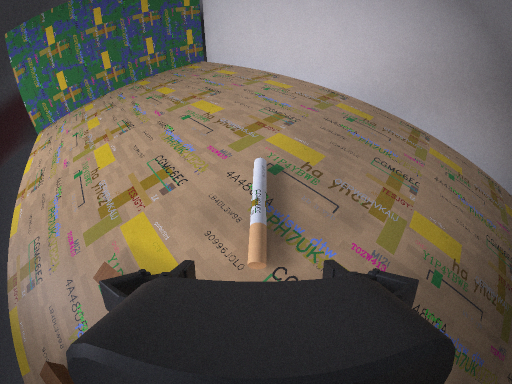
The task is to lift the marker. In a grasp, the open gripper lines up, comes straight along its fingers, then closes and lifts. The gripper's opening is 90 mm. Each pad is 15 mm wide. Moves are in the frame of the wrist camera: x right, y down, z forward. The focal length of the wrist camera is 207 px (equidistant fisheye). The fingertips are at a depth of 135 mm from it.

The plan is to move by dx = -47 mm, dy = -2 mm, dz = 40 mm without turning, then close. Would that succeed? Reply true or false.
false

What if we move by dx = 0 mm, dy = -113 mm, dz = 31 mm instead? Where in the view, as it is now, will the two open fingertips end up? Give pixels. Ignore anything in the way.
[205, 124] and [311, 124]

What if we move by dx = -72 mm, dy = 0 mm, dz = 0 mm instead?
[115, 260] and [220, 272]
